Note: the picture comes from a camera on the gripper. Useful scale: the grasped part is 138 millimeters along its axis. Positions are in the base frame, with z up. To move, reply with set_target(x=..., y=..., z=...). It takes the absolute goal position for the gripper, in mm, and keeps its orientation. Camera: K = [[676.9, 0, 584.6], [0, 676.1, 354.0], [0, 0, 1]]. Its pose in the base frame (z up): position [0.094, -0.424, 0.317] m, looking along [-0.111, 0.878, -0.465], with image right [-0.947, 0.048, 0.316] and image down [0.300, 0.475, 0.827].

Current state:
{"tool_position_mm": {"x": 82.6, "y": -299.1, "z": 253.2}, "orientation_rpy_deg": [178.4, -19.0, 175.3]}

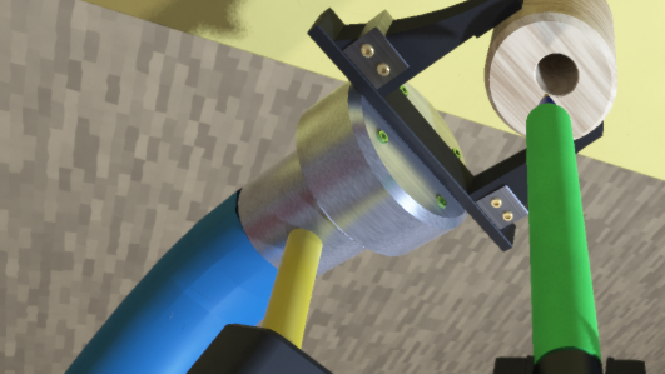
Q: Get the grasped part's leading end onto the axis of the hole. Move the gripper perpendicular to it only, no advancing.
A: set_target(x=80.1, y=-297.6, z=254.4)
